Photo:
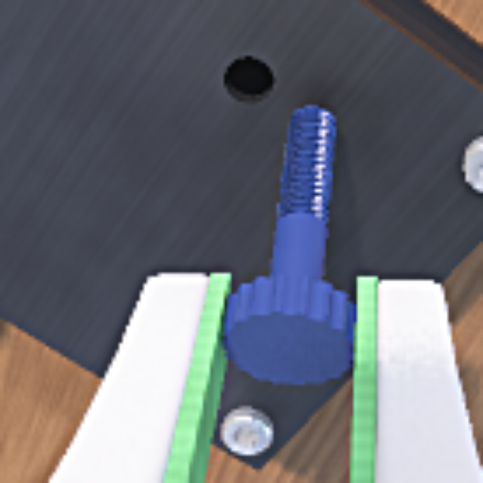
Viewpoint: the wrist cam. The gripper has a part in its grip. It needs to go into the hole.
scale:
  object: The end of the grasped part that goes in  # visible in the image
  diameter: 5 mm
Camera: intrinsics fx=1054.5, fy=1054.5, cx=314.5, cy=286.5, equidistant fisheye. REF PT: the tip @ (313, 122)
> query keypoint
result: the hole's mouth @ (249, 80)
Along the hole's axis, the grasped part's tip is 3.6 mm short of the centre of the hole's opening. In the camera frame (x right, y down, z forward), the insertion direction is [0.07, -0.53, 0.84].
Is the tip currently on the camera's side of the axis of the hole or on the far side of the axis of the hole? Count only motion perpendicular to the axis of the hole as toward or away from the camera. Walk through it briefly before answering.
Tip at (313, 122), hole at (249, 80)
Gap along the axis ≈ 3.6 mm
Pushed straight in, it lands at (315, 108)
Its miss has a component of 11.3 px away from the camera
Scale that way ≈ 8.61 px/mm
Offset = 11.3 / 8.61 = 1.3 mm
Answer: far side
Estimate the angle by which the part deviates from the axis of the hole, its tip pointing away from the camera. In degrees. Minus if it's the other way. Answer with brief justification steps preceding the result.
If it were straight, the part would be seen about 24° from end-on
It's seen about 46° from end-on
Its tail end leans 46 - 24 = 22° away from the camera, so its tip points towards the camera
Answer: -22
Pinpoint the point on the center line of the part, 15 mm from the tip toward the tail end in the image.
(301, 234)
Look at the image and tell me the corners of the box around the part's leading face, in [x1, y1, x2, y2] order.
[290, 105, 336, 138]
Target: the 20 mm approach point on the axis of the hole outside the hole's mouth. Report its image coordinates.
(221, 160)
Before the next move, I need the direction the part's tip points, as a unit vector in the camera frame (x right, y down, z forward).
[0.08, -0.81, 0.58]
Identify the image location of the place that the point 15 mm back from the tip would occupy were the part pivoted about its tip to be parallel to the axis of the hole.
(301, 187)
